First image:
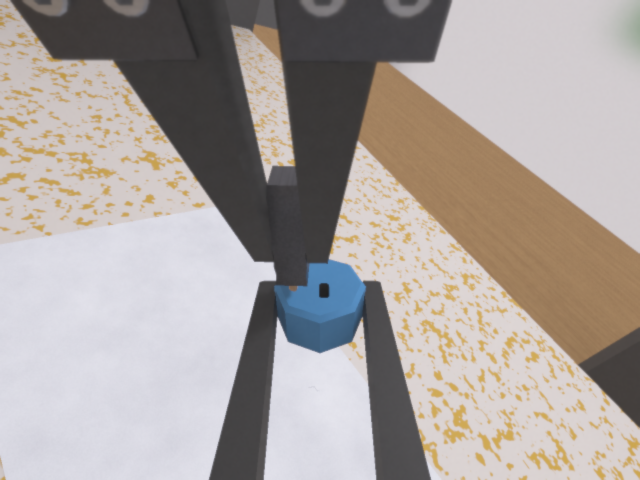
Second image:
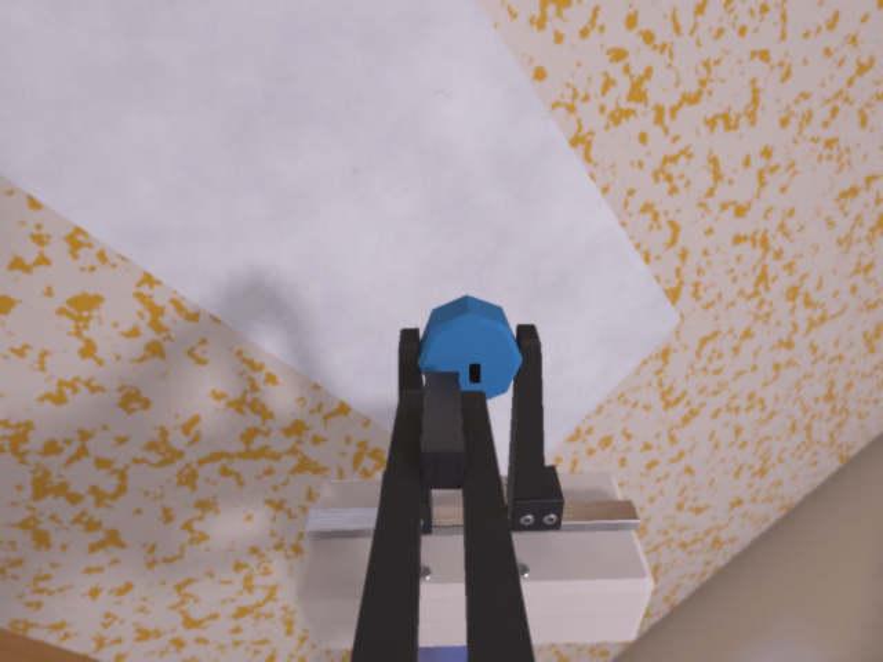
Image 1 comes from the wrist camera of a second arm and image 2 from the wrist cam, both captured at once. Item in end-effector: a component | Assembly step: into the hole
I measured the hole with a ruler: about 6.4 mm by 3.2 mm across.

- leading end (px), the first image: (294, 286)
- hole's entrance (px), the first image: (324, 290)
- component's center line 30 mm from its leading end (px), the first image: (288, 202)
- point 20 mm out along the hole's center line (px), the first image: (324, 239)
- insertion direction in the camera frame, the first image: [0.00, 0.79, 0.62]
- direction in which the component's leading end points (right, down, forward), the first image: [0.00, 0.78, 0.63]
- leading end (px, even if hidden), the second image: (442, 378)
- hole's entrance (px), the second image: (475, 373)
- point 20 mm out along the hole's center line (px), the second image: (480, 413)
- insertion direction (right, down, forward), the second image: [0.00, -0.39, 0.92]
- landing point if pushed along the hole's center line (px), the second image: (442, 375)
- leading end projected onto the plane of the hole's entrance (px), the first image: (294, 290)

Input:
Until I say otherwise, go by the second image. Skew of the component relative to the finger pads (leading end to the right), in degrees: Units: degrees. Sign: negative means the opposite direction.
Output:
-0.1

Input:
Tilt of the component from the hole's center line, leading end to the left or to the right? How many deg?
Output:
0.0 degrees

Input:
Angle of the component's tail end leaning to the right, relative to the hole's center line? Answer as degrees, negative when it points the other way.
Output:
0.0

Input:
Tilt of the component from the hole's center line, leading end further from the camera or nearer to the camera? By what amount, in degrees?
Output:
nearer, 0.8 degrees
